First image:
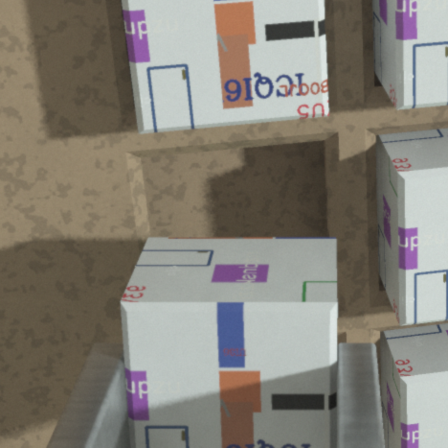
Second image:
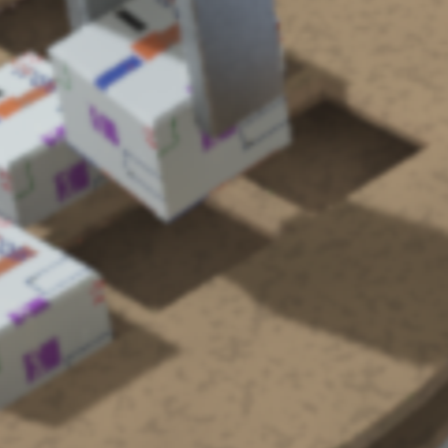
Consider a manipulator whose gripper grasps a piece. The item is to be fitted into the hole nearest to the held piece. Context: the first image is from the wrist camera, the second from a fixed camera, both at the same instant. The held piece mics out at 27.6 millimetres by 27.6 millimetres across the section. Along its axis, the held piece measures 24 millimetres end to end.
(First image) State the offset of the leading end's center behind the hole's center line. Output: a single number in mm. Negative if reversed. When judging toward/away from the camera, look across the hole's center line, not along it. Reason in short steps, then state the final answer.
The first image: leading end at [245, 319], hole at [241, 235]
The second image: leading end at [179, 146], hole at [163, 236]
Let g be the gap along the axis, d the offset away from the first image's camera, and s the offset to the right in the first image
s ≈ -1.5 mm
In the first image it looks 12.7 mm out along the axis: 0.47 g + 0.88 d + 0.01 s = 12.7
In the second image it looks 15.1 mm out along the axis: 0.82 g + 0.36 d + 0.44 s = 15.1
Solving: g = 16.8 mm, d = 5.5 mm
So: 5.5
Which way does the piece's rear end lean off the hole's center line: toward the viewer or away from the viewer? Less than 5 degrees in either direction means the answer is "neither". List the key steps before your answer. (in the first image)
Leading end at [245, 319]
20 mm back along its center line: [233, 386]
If it were straight, that would be at [256, 398]
The difference has a component of 14.8 px toward the viewer
At about 6.08 px/mm, that's 14.8 / 6.08 = 2.4 mm
Its rear end leans asin(2.4 / 20) = 7° that way, so its leading end points away from the viewer
So: toward
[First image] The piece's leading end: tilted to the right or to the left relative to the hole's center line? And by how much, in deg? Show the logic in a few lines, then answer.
Leading end at [245, 319]
20 mm back along its center line: [233, 386]
If it were straight, that would be at [256, 398]
The difference has a component of 20.6 px to the left
At about 7.46 px/mm, that's 20.6 / 7.46 = 2.8 mm
Its rear end leans asin(2.8 / 20) = 8° that way, so its leading end points to the right
So: right, 8 degrees
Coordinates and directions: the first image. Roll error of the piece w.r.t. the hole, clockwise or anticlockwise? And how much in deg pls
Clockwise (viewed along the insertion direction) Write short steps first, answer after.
Across its leading end, its midline runs from [160, 319] to [329, 319]
Matched to the hole, that would run from [160, 323] to [329, 315]
So it's rolled about 3° clockwise
So: clockwise, 3 degrees
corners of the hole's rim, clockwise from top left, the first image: [140, 162], [326, 144], [333, 302], [160, 322]
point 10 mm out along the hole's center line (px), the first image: [246, 265]
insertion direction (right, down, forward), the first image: [-0.16, -0.42, 0.89]
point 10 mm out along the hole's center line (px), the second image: [156, 189]
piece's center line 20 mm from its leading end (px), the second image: [165, 62]
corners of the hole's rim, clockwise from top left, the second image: [46, 242], [171, 170], [280, 229], [155, 305]
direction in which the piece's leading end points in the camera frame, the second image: [0.00, 0.65, 0.76]
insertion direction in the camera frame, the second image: [0.04, 0.78, 0.62]
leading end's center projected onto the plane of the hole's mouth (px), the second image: [191, 224]
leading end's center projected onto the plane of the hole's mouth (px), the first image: [237, 265]
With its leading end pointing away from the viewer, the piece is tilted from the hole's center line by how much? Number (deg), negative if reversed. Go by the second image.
11
